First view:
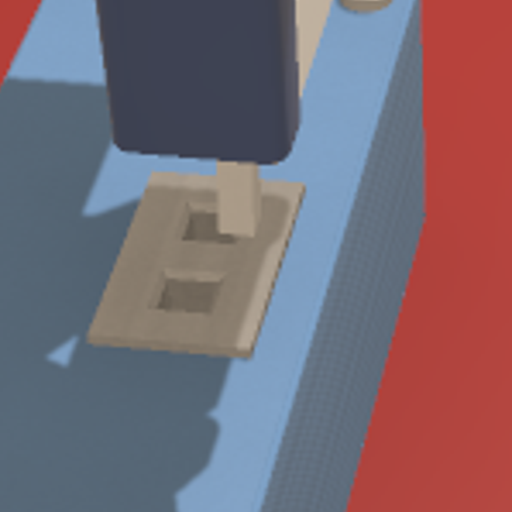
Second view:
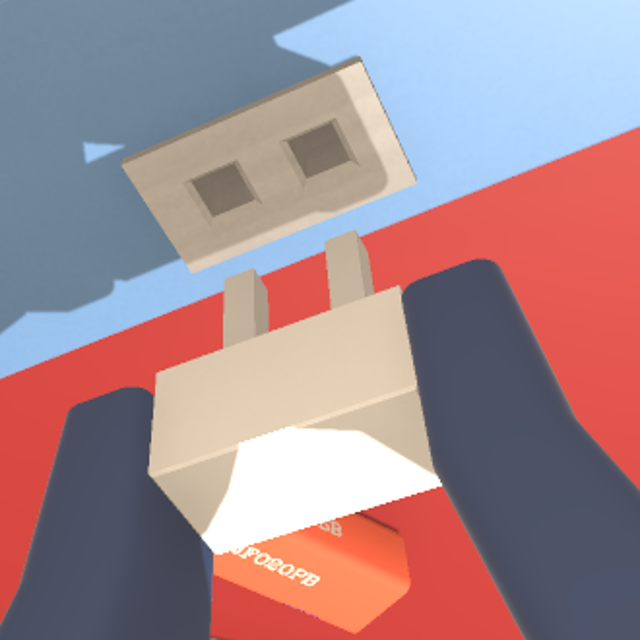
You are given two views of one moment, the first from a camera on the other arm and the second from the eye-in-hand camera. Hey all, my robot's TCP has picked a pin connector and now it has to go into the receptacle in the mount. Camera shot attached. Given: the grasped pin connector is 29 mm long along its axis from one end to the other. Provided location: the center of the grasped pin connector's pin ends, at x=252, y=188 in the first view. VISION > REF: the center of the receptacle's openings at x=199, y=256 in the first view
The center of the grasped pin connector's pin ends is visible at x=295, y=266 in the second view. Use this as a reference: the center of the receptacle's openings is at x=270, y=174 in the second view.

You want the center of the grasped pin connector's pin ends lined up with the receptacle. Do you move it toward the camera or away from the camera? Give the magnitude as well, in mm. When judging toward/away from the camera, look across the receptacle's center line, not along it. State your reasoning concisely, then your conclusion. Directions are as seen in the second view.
The second view: tip at x=295, y=266, receptacle at x=270, y=174
The first view: tip at x=252, y=188, receptacle at x=199, y=256
Let g be the gap along the axis, d the offset away from the second view's camera, and s the offset to the right in the second view
s ≈ 2.0 mm
In the second view it looks 10.1 mm out along the axis: 0.53 g + 0.85 d - 0.01 s = 10.1
In the first view it looks 6.5 mm out along the axis: 0.8 g - 0.36 d + 0.48 s = 6.5
Solving: g = 9.6 mm, d = 5.9 mm
Answer: Toward, 5.9 mm
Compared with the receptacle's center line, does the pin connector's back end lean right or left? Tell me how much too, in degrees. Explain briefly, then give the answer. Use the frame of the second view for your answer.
Tip at x=295, y=266
20 mm back along its center line: x=304, y=400
If it were straight, that would be at x=306, y=393
The difference has a component of 2.5 px left
At about 10.62 px/mm, that's 2.5 / 10.62 = 0.2 mm
Its back end leans asin(0.2 / 20) = 1° that way, so its tip points right
Answer: Left, 1°
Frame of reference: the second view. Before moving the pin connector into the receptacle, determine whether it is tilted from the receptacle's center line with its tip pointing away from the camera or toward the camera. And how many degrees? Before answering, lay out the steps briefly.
If it were straight, the pin connector would be seen about 37° from end-on
It's seen about 39° from end-on
Its back end leans 39 - 37 = 2° away from the camera, so its tip points toward the camera
Answer: Toward, 2°
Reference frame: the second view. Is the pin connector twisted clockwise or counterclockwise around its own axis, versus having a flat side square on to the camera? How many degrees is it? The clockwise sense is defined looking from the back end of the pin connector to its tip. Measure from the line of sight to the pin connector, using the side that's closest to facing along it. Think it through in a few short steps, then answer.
Across its tip, its midline runs from x=231, y=290 to x=361, y=241
Square to the camera, that would run from x=224, y=270 to x=367, y=261
So it's rolled about 21° counterclockwise
Answer: Counterclockwise, 21°
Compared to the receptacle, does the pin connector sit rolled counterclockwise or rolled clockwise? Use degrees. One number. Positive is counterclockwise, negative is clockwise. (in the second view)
0
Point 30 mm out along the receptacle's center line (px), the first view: x=179, y=13
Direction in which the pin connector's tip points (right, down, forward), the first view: [0.01, 0.75, 0.66]
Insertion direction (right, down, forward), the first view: [0.04, 0.77, 0.64]
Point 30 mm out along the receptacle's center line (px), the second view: x=281, y=350
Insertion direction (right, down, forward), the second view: [-0.03, -0.58, 0.81]
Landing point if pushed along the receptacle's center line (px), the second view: x=291, y=216
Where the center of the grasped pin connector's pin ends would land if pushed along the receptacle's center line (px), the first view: x=257, y=263
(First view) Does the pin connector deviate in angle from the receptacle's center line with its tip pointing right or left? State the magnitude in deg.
Left, 2°
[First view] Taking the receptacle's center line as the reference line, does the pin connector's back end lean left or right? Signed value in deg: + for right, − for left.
2
